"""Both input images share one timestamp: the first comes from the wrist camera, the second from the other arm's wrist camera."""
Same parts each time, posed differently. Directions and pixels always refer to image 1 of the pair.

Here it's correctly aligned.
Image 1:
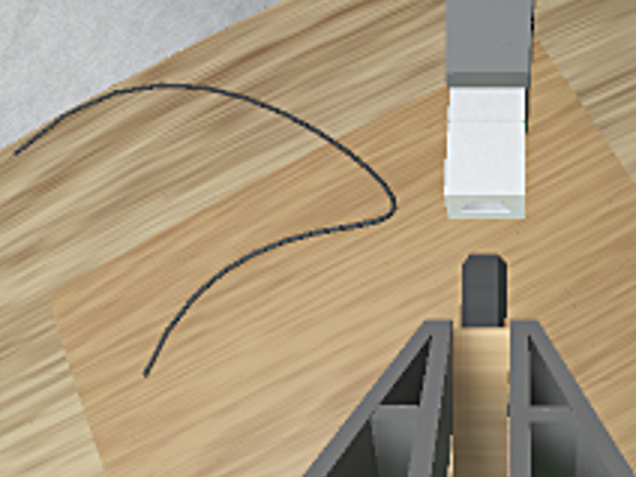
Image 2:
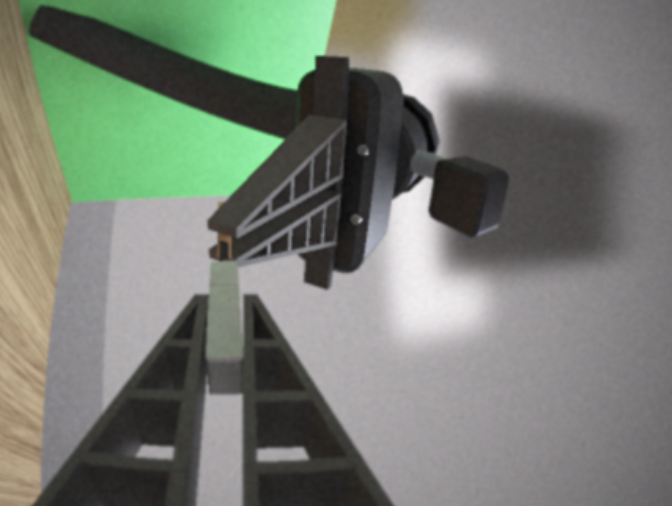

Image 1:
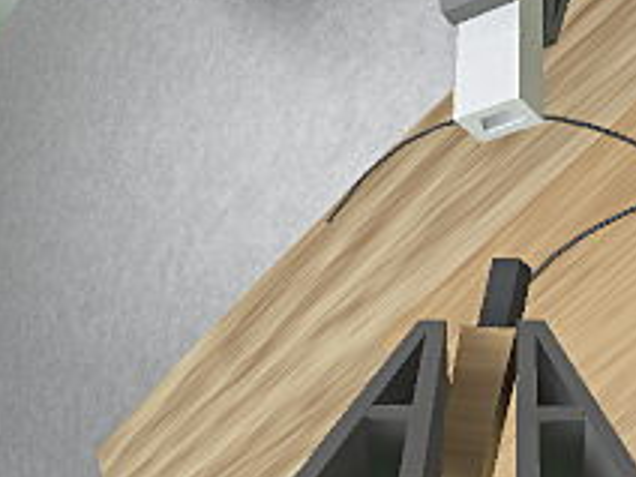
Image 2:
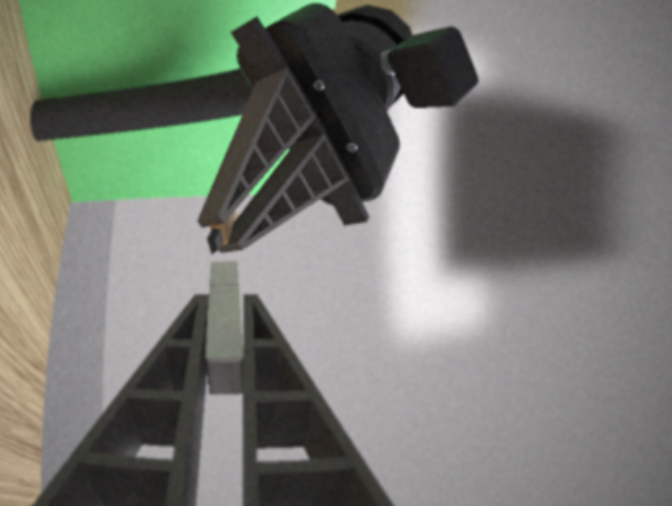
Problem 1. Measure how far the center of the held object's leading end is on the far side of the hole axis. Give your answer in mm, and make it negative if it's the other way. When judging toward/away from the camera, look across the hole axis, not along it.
3.4
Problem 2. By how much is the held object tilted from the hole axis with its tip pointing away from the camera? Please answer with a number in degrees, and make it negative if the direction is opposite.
4
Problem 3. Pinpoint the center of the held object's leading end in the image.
(509, 262)

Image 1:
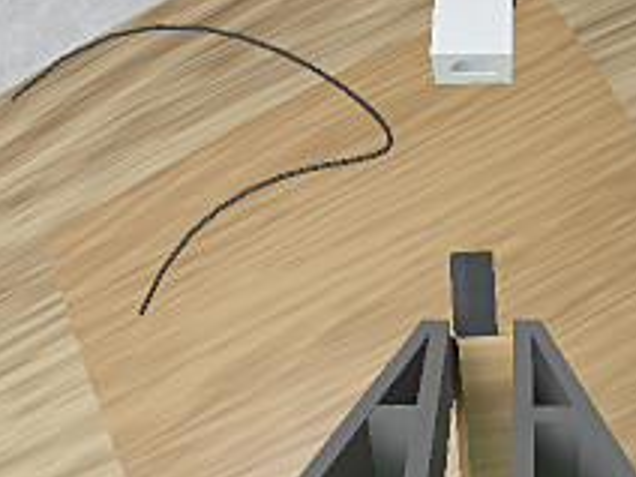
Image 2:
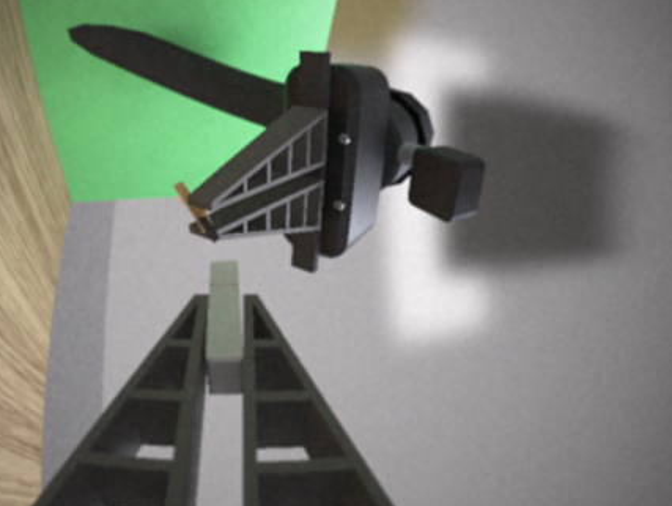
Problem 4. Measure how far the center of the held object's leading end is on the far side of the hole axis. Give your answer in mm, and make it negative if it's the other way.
3.2
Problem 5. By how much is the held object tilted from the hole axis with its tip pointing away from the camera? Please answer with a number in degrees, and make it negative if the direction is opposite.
-20
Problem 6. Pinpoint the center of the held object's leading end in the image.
(474, 251)

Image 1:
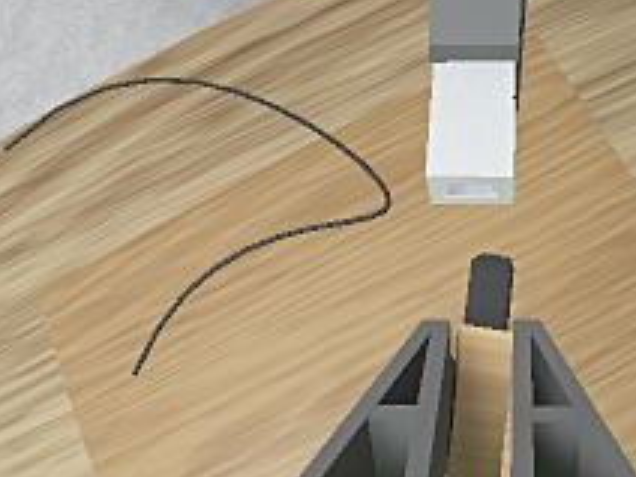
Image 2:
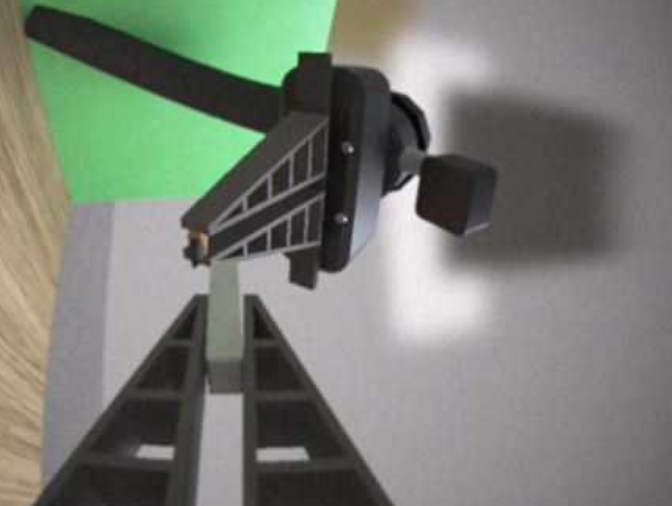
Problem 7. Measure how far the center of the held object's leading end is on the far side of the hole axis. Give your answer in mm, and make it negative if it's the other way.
8.3
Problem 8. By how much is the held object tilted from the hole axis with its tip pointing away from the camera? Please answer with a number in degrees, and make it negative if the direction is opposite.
0
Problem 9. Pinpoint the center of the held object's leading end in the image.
(495, 258)
